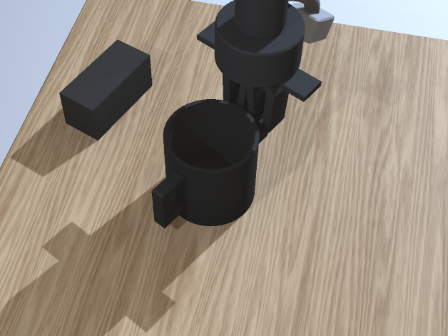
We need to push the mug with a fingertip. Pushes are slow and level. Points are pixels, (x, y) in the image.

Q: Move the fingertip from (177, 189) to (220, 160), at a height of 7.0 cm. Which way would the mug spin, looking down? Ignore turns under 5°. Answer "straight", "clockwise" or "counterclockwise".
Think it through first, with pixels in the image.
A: In the image, it goes mostly right.
The center of mass is at (206, 171). Projected to the push's height, it's at (206, 144).
The push's line passes below the center of mass.
Pushing right, below the center of mass, turns it counterclockwise.
Answer: counterclockwise
